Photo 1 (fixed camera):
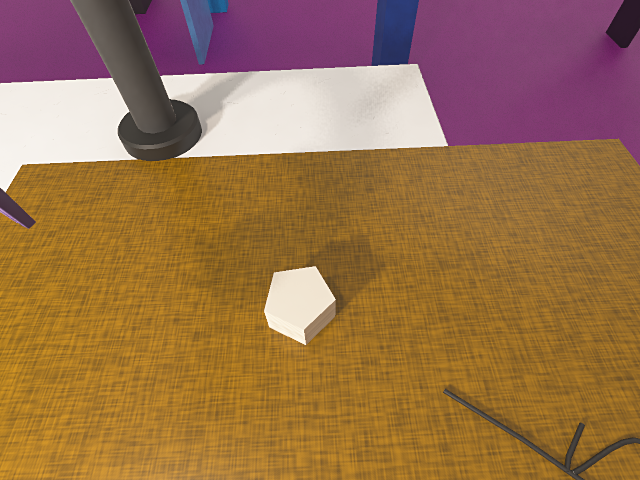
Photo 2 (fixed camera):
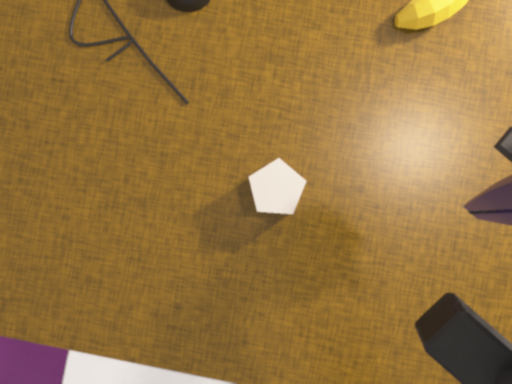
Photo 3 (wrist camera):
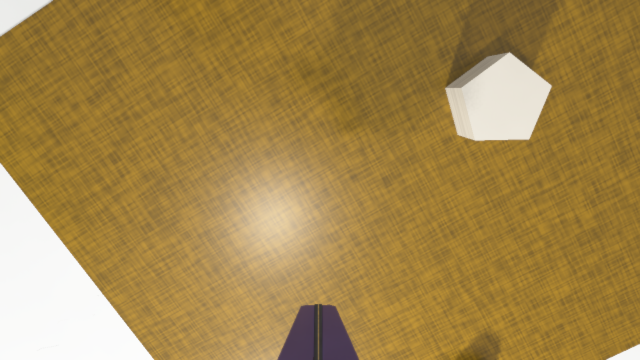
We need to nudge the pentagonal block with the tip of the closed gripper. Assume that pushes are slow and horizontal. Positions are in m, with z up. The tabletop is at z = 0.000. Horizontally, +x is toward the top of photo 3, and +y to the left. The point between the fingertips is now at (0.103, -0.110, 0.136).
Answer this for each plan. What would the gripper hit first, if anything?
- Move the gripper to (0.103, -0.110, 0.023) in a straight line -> Nothing
